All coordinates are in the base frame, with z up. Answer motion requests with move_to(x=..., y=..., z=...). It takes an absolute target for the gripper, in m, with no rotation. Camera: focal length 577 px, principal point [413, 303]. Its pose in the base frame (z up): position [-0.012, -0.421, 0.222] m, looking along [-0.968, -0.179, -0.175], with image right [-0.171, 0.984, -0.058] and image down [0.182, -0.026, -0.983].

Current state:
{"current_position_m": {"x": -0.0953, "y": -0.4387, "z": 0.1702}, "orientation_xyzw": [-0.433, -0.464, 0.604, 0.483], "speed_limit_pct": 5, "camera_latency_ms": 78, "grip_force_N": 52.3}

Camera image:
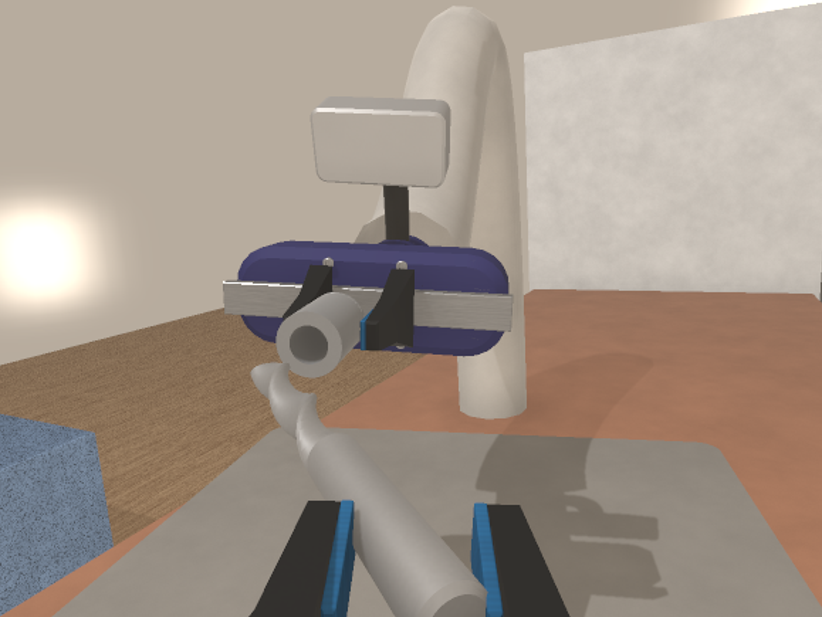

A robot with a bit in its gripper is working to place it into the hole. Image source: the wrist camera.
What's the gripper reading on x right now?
-0.0953 m
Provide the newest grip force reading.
52.3 N
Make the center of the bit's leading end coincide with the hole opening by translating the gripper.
move_to(x=-0.1153, y=-0.4334, z=0.1730)
